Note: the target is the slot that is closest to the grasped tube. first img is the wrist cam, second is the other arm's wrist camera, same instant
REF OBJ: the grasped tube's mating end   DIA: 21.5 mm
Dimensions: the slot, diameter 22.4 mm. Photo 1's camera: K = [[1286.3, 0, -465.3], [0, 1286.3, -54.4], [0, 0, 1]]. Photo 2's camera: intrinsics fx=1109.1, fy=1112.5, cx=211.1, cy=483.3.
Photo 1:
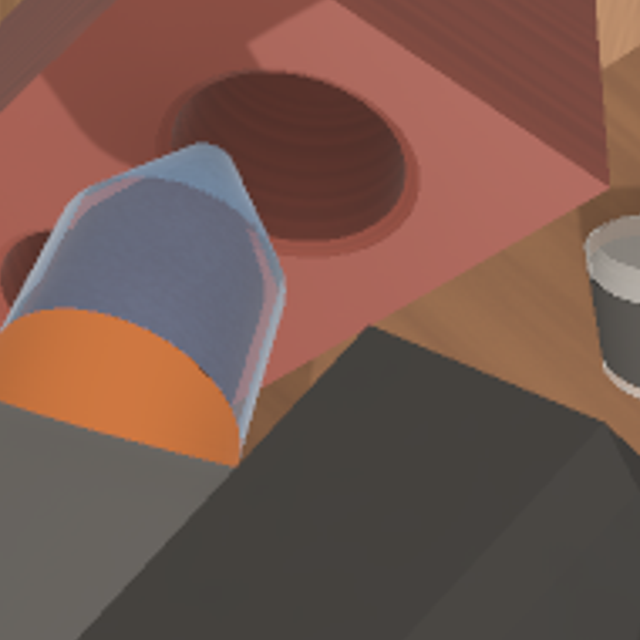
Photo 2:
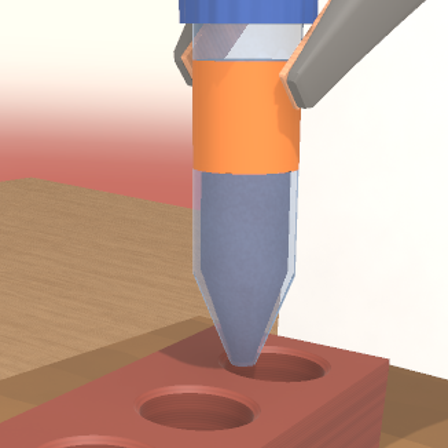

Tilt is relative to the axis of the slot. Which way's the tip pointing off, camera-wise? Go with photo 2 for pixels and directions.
Toward the camera.
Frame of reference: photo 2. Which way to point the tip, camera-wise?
Away from the camera.
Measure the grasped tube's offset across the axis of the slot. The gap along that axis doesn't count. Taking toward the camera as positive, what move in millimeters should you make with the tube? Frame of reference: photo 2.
-2.6 mm
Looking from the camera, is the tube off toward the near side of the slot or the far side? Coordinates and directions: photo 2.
Near side
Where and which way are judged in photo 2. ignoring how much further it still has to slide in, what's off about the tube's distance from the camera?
it's too close
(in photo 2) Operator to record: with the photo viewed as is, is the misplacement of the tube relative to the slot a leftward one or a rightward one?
Leftward
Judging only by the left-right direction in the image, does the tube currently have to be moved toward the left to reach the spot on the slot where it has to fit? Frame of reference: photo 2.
No
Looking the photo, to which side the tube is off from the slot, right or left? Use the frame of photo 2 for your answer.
Left
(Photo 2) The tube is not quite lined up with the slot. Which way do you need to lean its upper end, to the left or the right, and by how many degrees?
To the right, 3°
